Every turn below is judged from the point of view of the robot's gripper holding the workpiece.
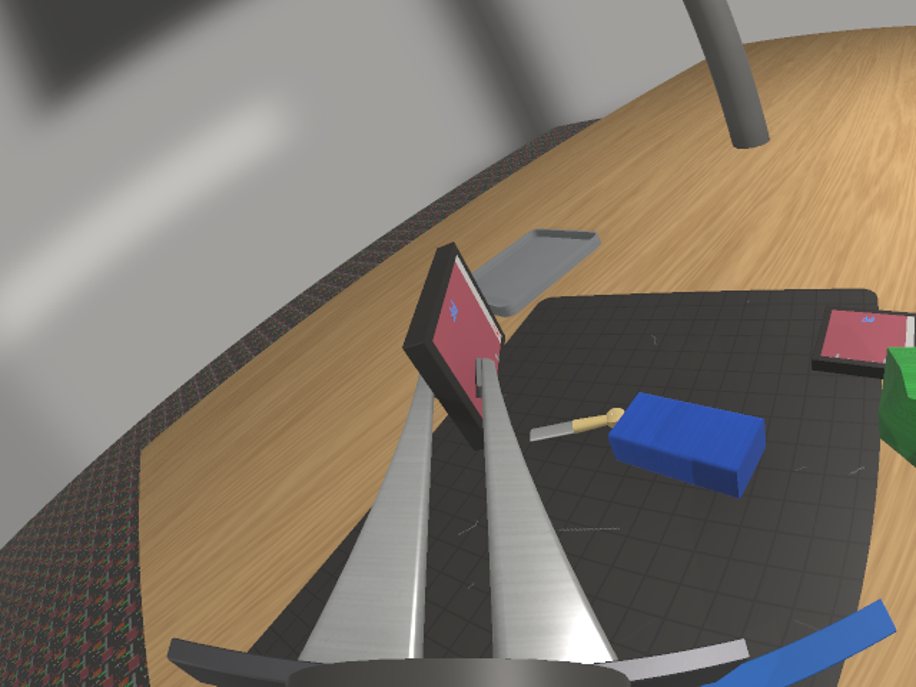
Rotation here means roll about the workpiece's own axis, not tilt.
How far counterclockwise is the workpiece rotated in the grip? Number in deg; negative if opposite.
+27

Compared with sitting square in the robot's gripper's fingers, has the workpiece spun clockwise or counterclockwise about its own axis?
Counterclockwise

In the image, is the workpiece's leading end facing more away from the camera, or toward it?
Away
